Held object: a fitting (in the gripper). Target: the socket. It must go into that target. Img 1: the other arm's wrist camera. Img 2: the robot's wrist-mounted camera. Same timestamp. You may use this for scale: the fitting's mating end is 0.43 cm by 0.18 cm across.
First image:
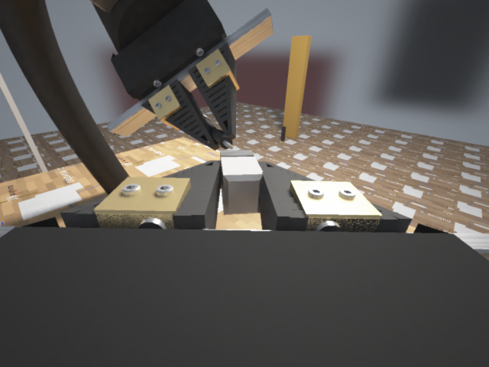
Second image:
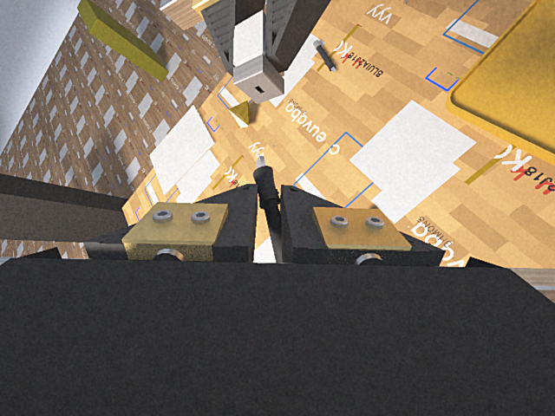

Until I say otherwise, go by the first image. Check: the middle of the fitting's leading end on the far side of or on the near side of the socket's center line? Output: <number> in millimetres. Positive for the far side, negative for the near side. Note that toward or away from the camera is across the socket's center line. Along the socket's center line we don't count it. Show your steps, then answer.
The first image: tip at (230, 147), socket at (235, 166)
The second image: tip at (259, 159), socket at (259, 89)
Let g be the gap along the axis, d the offset away from the first image's camera, and s the offset to the right in the first image
s ≈ 0.0 mm
In the first image it looks 12.2 mm out along the axis: 0.41 g - 0.91 d = 12.2
In the second image it looks 24.7 mm out along the axis: 0.82 g + 0.53 d + 0.19 s = 24.7
Solving: g = 30.0 mm, d = 0.1 mm
Final answer: 0.1
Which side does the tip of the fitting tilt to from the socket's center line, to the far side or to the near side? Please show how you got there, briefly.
Tip at (230, 147)
30 mm back along its center line: (213, 130)
If it were straight, that would be at (226, 133)
The difference has a component of 7.6 px to the near side
At about 1.42 px/mm, that's 7.6 / 1.42 = 5.4 mm
Its rear end leans asin(5.4 / 30) = 10° that way, so its tip points to the far side
Final answer: Far side
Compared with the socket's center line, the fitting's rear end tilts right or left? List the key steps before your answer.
Tip at (230, 147)
30 mm back along its center line: (213, 130)
If it were straight, that would be at (226, 133)
The difference has a component of 11.5 px left
At about 1.42 px/mm, that's 11.5 / 1.42 = 8.1 mm
Its rear end leans asin(8.1 / 30) = 16° that way, so its tip points right
Final answer: Left
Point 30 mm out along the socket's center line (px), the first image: (230, 147)
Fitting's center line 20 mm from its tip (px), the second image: (270, 204)
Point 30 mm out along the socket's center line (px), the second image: (259, 159)
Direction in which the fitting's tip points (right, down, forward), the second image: [-0.22, -0.89, 0.39]
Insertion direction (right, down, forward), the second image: [-0.01, -0.99, 0.16]
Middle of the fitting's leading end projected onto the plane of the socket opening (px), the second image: (259, 89)
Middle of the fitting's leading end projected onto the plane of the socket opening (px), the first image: (235, 167)
